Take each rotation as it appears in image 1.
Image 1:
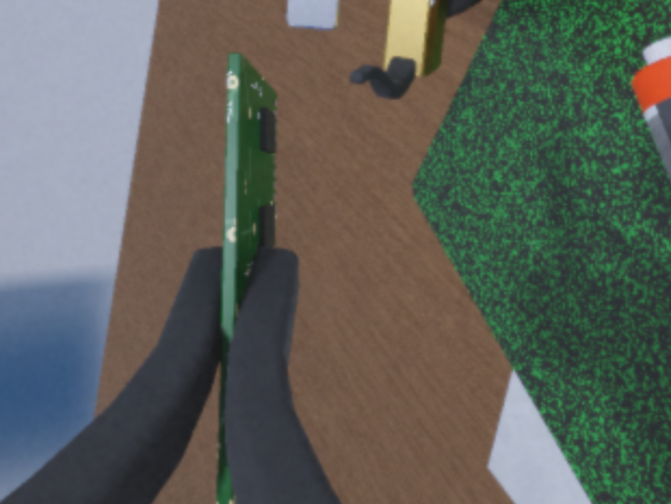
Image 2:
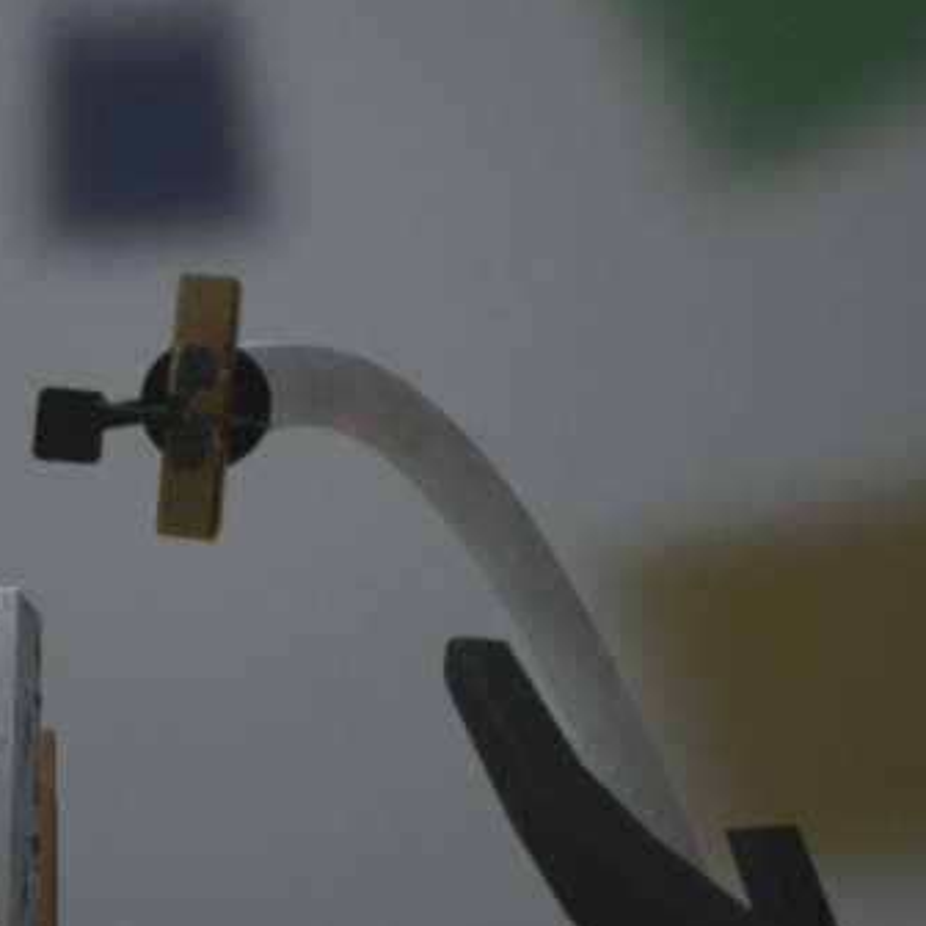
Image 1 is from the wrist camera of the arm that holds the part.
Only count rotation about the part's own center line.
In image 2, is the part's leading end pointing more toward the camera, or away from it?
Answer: toward

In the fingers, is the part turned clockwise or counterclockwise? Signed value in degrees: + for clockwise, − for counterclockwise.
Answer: -2
